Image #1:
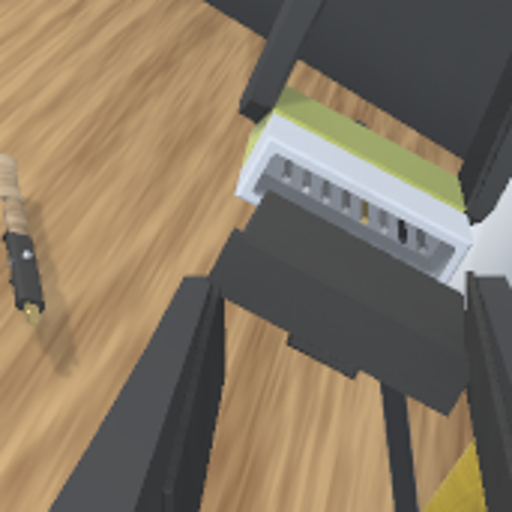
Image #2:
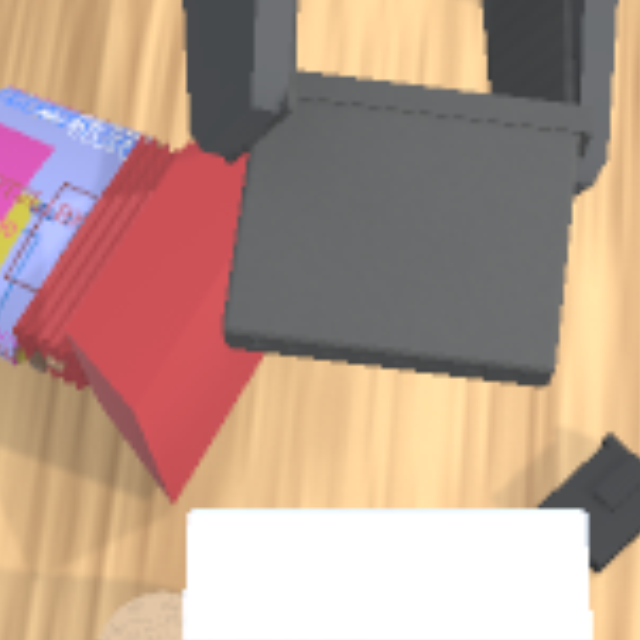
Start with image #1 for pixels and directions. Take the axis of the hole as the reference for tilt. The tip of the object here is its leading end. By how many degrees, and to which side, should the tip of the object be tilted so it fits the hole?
4° to the left
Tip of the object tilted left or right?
Right
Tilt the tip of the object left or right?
Left
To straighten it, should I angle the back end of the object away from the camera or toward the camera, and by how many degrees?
Away from the camera, 7 degrees
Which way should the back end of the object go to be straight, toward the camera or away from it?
Away from the camera, by 7°.
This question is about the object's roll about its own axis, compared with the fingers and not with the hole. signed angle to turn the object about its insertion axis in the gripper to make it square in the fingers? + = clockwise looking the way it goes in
-28°
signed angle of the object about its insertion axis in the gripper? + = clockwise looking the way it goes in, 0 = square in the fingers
+28°
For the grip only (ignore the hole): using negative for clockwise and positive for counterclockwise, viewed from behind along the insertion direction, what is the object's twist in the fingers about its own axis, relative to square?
-28°
